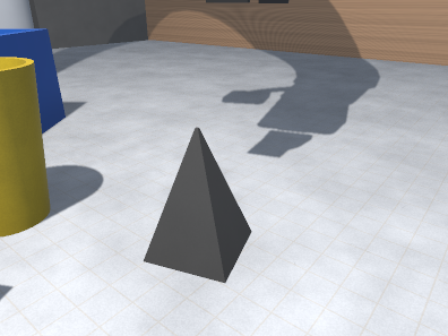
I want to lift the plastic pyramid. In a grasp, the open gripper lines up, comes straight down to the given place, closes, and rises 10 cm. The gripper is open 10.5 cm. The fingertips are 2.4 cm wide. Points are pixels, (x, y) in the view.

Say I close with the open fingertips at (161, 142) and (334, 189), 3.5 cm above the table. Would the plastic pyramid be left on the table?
Yes.
